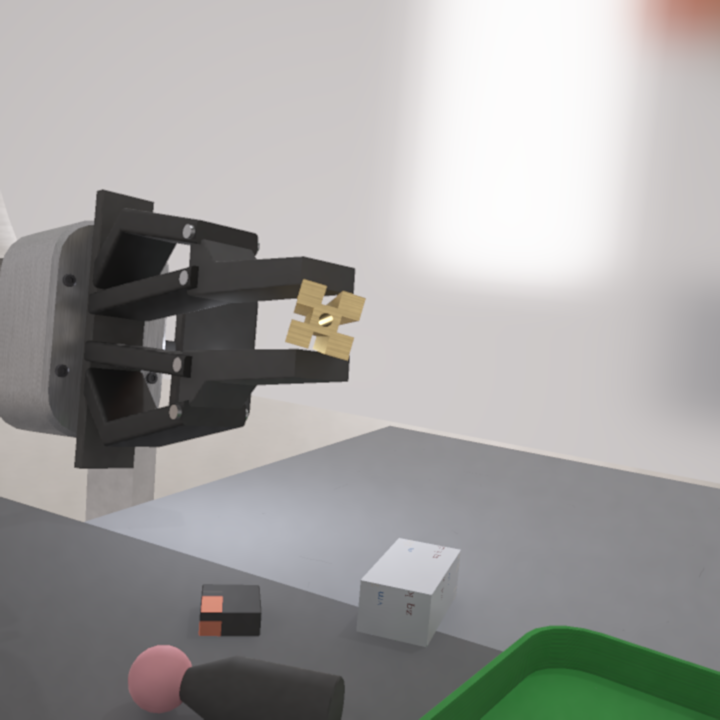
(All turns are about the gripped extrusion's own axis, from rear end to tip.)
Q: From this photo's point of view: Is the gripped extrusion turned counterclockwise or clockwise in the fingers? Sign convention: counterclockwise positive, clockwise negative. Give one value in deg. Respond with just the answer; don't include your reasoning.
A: -12
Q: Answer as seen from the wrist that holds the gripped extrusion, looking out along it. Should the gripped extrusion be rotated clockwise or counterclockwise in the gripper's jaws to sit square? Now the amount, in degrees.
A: 12° clockwise
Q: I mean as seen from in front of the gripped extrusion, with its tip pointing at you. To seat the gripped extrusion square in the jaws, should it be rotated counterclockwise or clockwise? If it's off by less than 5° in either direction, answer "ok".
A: counterclockwise
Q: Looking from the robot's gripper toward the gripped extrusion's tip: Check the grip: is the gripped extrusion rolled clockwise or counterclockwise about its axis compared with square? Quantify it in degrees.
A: 12° counterclockwise
